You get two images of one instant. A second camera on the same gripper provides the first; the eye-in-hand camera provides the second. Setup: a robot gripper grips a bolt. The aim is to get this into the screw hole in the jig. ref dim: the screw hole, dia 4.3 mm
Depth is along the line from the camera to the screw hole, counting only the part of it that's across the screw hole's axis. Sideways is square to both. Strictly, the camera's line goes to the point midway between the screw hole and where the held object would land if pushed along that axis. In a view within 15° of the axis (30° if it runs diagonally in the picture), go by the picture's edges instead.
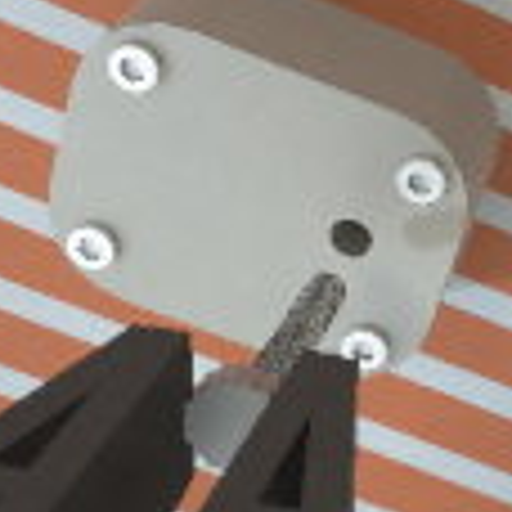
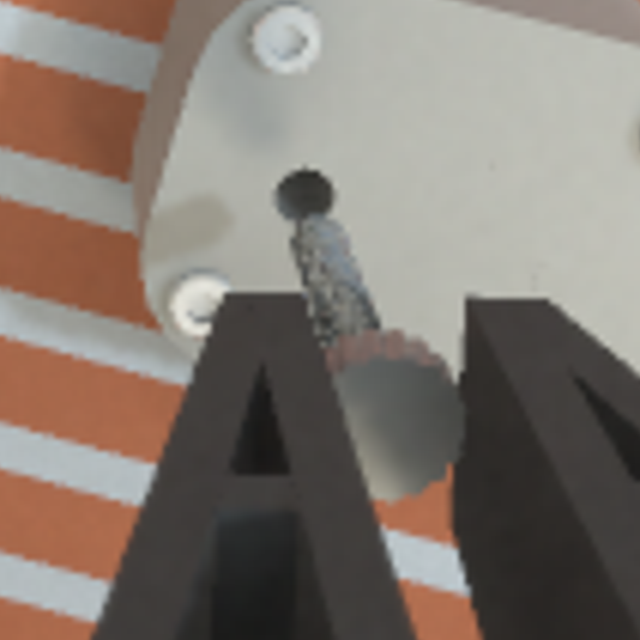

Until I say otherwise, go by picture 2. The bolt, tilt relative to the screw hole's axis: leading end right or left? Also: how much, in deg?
left, 1°

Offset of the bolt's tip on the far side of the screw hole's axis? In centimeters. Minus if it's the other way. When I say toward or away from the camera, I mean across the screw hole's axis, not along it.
-0.07

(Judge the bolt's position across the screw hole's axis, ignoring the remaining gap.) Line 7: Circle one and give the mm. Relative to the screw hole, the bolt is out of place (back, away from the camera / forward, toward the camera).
Forward, toward the camera, 0.7 mm
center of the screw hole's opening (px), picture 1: [350, 238]
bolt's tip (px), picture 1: [327, 288]
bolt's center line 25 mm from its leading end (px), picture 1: [246, 415]
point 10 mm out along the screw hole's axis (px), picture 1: [326, 282]
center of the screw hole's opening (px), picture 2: [304, 197]
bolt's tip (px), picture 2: [318, 240]
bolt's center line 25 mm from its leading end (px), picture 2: [378, 408]
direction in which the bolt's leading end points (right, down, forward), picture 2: [0.03, -0.34, 0.94]
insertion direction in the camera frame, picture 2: [0.06, -0.33, 0.94]
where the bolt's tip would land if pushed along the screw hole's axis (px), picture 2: [303, 187]
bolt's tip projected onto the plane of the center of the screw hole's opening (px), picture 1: [351, 244]
